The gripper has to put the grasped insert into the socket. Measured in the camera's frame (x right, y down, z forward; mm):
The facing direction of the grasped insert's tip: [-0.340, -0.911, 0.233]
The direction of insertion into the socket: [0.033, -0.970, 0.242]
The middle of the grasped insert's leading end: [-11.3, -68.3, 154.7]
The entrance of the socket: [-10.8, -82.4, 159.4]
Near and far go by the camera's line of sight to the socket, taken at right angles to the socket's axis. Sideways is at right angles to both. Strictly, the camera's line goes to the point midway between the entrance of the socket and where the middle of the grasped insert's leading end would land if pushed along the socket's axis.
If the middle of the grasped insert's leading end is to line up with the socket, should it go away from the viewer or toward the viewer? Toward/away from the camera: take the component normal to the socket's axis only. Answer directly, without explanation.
away
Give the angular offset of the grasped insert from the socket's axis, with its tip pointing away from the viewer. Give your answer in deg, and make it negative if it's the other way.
3
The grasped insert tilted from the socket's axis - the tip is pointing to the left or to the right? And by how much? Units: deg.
22 degrees left
